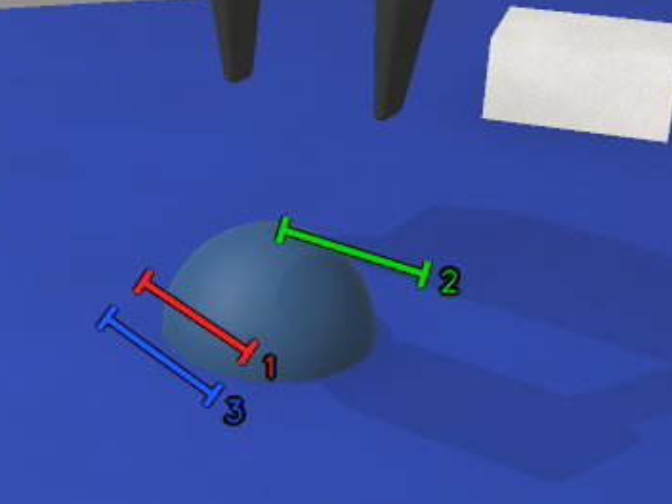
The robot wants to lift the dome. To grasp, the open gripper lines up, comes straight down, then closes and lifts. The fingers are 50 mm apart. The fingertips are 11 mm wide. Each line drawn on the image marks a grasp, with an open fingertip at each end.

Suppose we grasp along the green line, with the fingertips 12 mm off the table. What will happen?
The fingers miss it, and close on air.
